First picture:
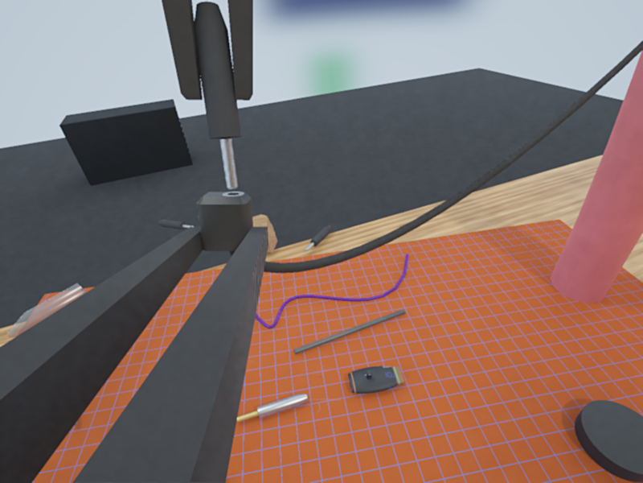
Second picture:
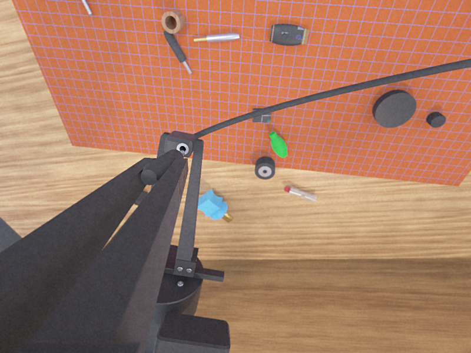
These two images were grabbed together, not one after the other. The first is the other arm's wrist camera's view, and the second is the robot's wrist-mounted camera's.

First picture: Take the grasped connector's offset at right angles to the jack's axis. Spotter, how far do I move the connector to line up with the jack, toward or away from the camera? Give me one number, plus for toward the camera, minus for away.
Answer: -1.9 mm
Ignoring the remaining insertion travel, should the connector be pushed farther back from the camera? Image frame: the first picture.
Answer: Yes.
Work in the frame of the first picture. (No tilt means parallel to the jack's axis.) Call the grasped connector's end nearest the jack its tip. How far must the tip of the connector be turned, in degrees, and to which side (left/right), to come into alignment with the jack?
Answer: 3 degrees, left
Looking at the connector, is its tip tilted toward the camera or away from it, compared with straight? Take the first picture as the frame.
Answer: toward
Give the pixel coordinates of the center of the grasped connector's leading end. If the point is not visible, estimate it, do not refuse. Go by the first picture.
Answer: (232, 188)
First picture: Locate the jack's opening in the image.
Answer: (233, 194)
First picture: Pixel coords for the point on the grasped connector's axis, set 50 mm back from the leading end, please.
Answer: (211, 36)
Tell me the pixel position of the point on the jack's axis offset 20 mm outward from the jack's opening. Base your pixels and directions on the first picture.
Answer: (228, 138)
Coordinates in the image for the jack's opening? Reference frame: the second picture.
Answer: (182, 149)
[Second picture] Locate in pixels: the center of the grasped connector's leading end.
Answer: (182, 152)
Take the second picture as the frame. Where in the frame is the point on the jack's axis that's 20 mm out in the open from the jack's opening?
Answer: (176, 158)
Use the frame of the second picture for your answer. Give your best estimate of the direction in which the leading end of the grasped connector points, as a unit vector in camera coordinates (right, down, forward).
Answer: [0.05, -0.28, 0.96]
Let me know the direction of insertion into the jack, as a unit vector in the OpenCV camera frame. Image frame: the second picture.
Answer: [0.00, -0.38, 0.92]
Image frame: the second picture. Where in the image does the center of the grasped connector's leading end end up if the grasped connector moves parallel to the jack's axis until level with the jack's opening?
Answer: (182, 151)
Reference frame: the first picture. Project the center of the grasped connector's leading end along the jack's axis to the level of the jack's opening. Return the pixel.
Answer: (233, 195)
